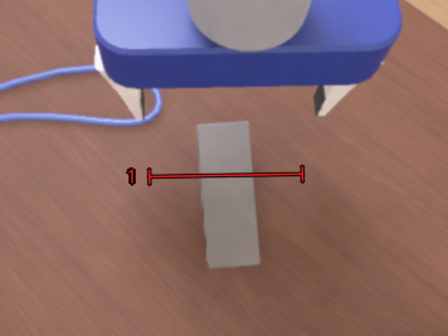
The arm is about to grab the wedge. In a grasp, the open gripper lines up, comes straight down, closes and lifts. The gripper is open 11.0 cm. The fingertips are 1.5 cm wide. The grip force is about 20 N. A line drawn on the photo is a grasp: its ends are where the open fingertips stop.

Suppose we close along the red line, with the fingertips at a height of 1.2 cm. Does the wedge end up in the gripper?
Yes.
